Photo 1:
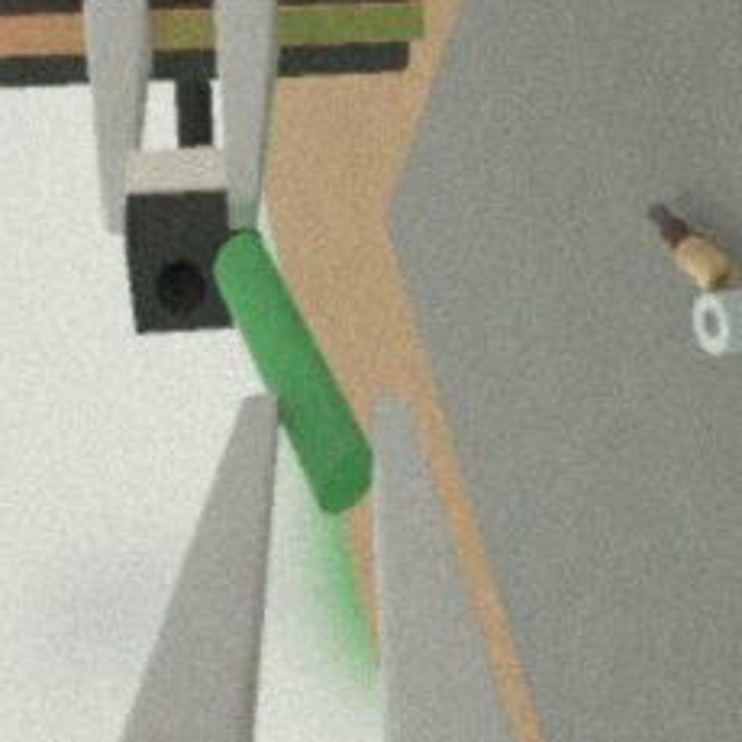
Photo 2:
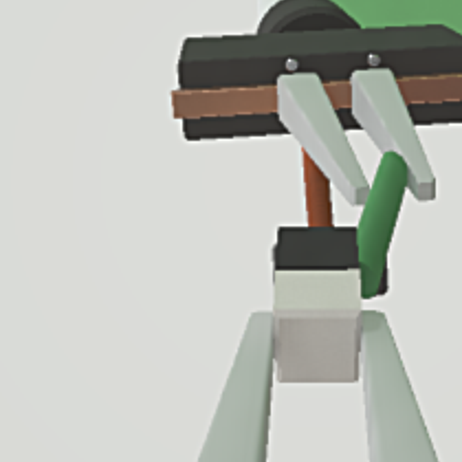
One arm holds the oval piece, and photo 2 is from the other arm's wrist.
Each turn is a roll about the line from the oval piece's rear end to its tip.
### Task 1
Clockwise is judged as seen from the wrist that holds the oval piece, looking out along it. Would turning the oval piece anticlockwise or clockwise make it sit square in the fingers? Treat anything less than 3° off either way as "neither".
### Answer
anticlockwise

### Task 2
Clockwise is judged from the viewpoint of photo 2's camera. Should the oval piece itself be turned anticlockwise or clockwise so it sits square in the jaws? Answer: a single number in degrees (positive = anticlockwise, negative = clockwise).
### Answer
-21.0

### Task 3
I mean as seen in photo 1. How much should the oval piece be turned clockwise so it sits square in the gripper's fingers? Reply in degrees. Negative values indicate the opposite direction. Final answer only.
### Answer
-21.0

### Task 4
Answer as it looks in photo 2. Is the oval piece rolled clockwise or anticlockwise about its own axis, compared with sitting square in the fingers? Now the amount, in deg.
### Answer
anticlockwise, 21.0°
